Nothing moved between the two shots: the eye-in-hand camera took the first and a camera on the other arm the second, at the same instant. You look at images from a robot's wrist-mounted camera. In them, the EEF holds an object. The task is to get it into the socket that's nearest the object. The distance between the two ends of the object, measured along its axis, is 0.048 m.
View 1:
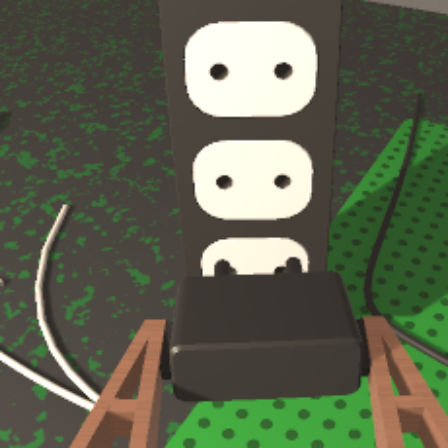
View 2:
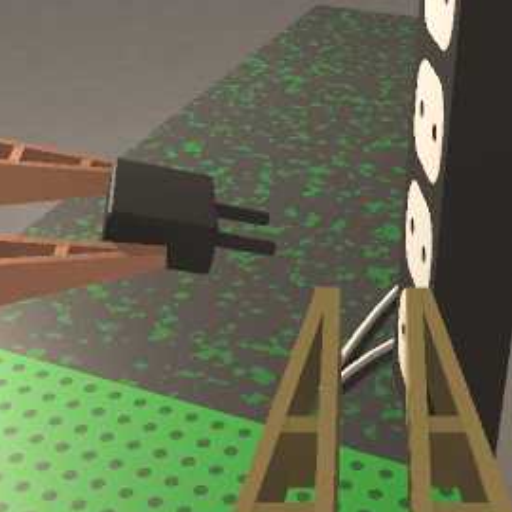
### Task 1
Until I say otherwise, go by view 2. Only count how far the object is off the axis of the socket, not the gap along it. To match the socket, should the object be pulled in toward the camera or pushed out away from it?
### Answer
Pushed out

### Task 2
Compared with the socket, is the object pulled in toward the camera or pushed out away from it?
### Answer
Pulled in

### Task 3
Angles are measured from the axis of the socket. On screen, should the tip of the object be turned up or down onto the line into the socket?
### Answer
up

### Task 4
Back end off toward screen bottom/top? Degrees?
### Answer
Toward screen top, 11°

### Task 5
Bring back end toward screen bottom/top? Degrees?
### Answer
Toward screen bottom, 11°

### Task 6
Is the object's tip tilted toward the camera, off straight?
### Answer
No.

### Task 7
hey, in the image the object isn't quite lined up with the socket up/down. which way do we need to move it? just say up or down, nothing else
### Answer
down
